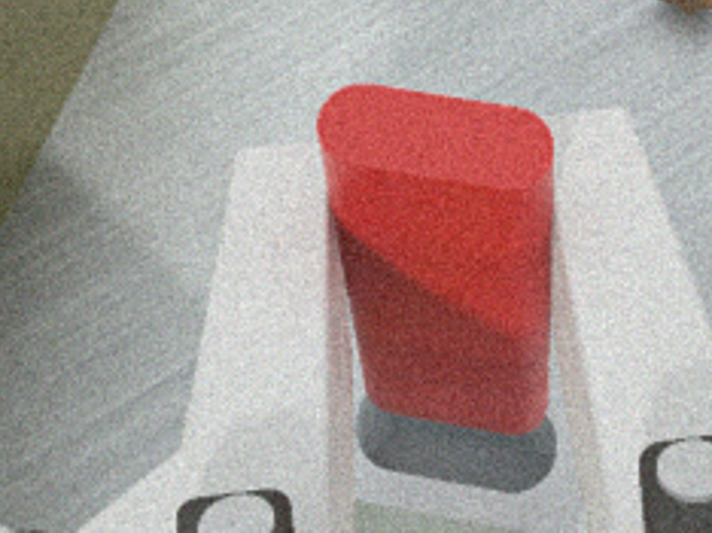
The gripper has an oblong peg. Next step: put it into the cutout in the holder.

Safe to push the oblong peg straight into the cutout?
Yes. It's lined up and straight, so push it straight in.
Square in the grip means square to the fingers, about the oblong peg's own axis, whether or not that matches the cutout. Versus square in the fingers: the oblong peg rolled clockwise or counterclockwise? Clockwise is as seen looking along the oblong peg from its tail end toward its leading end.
clockwise
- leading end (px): (456, 388)
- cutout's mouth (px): (455, 434)
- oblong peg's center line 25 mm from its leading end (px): (447, 283)
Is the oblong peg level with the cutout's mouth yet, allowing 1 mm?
no
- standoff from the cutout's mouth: 11 mm
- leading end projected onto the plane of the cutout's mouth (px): (459, 428)
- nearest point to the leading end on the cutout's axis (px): (451, 394)
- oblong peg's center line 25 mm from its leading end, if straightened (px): (446, 282)
